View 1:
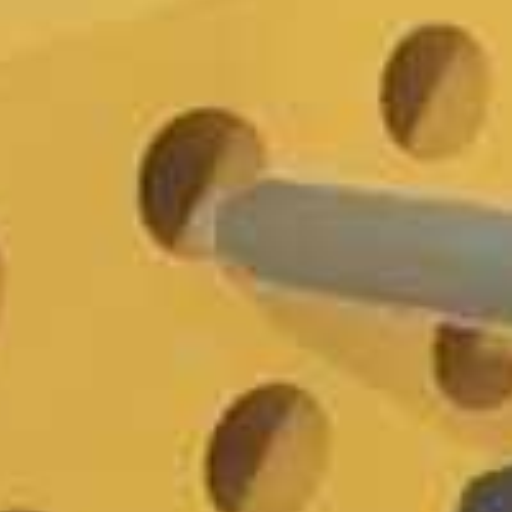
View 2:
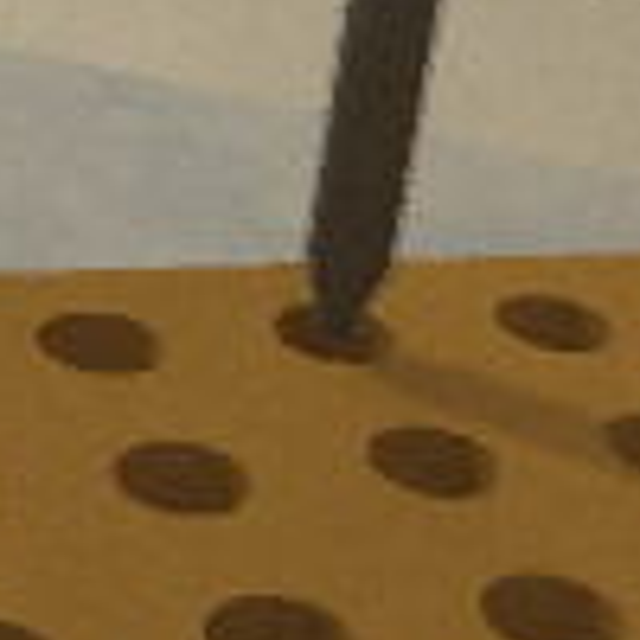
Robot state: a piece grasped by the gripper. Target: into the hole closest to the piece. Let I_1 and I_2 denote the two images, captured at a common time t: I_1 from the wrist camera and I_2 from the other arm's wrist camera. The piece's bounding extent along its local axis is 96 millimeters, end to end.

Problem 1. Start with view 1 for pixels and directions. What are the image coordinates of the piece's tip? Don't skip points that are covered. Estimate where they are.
[201, 219]
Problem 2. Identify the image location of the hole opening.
[206, 183]
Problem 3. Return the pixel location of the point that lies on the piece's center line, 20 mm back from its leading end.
[366, 244]
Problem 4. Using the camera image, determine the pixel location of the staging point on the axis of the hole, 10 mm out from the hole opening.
[287, 197]
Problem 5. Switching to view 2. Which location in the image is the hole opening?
[335, 332]
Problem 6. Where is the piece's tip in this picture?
[334, 344]
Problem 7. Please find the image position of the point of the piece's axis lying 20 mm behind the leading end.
[368, 146]
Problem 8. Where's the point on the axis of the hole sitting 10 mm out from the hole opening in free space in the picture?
[353, 238]
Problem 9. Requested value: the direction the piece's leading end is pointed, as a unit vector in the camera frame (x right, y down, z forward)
[-0.11, 0.84, 0.53]
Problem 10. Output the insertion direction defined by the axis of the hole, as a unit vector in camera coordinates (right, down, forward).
[-0.12, 0.83, 0.55]
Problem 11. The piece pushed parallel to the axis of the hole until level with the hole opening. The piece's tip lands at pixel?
[333, 346]
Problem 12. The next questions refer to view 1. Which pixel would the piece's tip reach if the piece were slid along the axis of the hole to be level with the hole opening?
[200, 218]
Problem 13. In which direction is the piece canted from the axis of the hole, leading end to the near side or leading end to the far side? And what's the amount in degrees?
1 degree to the far side
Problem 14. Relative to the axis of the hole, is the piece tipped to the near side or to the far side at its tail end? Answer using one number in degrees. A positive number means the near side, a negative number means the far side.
+1
